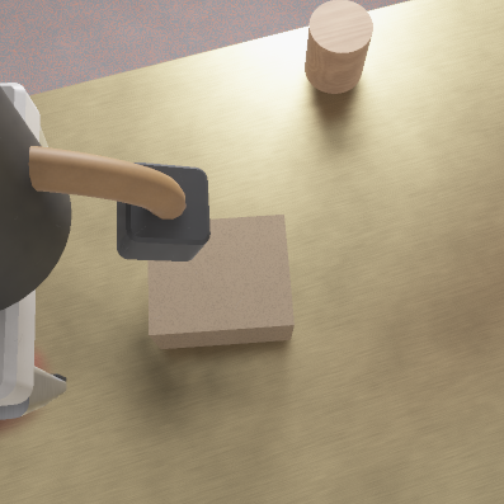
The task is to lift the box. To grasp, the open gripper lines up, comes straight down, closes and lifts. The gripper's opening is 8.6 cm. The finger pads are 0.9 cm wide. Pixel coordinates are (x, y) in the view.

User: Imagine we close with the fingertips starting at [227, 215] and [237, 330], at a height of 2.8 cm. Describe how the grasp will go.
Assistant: A finger hits the box on the way in.
